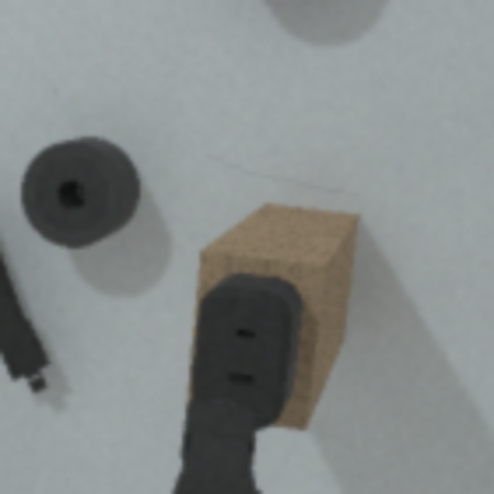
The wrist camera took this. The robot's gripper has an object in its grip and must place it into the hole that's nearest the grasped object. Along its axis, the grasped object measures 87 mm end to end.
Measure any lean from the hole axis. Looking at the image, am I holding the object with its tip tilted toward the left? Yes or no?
Yes

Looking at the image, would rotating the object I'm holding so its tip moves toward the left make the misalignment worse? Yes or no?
Yes

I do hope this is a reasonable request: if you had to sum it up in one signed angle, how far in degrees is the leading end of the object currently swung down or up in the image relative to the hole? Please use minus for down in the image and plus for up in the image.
+6°

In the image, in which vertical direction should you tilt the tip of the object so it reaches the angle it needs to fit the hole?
Down

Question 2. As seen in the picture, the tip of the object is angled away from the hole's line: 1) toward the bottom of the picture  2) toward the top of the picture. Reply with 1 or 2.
2
